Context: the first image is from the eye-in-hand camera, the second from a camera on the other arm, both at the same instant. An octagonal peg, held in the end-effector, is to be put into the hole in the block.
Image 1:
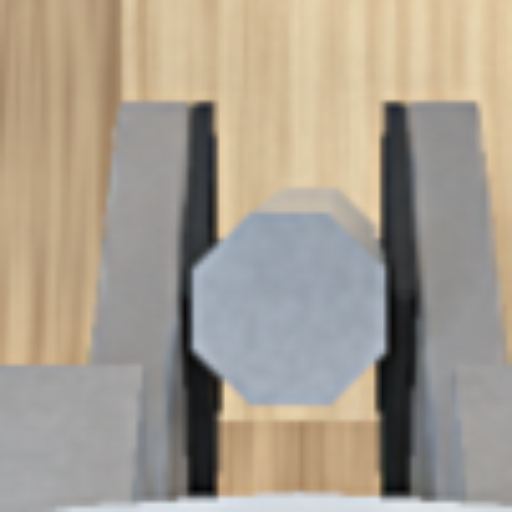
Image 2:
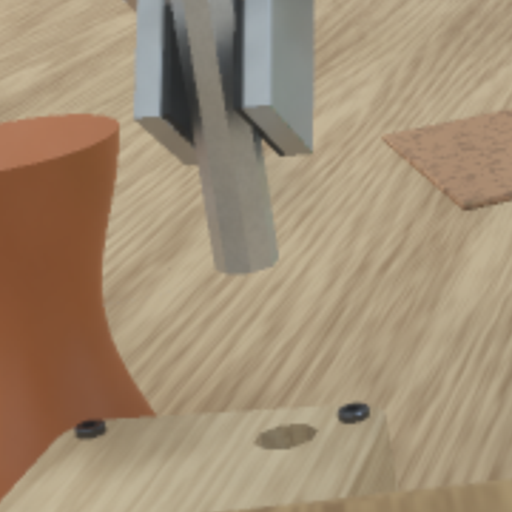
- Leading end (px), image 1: [310, 254]
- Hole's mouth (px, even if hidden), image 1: [309, 274]
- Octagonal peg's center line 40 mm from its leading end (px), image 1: [293, 297]
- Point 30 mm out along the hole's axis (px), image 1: [311, 309]
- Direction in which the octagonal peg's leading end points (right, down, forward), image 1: [0.03, 0.03, 1.00]
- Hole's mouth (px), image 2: [285, 436]
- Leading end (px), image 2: [247, 263]
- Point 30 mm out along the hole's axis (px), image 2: [253, 254]
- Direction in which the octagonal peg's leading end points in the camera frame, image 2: [0.12, 0.94, 0.31]
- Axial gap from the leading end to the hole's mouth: 30 mm
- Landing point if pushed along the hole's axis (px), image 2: [280, 446]
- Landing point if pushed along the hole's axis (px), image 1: [308, 228]
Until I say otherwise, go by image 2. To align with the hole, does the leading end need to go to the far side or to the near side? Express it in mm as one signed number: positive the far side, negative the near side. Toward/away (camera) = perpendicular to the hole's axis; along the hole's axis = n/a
4
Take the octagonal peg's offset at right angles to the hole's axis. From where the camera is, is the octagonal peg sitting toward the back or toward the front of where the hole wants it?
front
